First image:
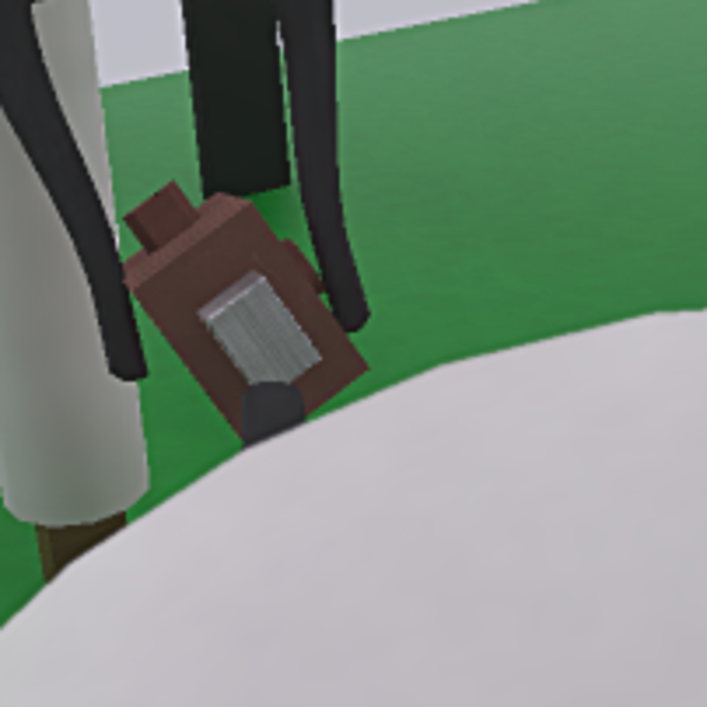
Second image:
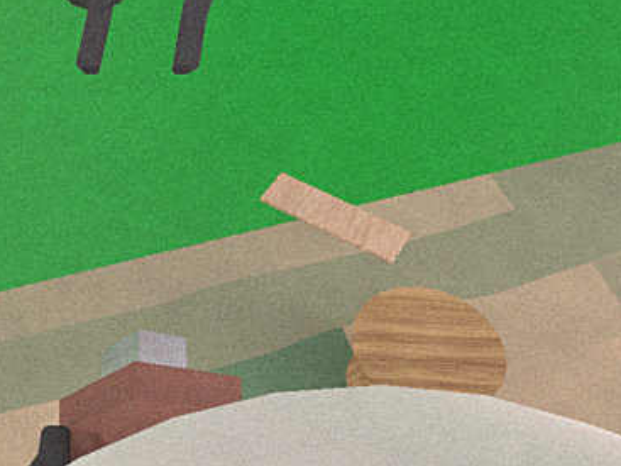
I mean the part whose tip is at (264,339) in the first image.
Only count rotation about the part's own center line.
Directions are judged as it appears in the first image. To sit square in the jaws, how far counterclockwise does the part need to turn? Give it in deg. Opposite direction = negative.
-24.9

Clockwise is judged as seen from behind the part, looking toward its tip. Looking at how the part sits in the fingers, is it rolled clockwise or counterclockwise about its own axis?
clockwise

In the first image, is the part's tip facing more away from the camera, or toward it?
toward
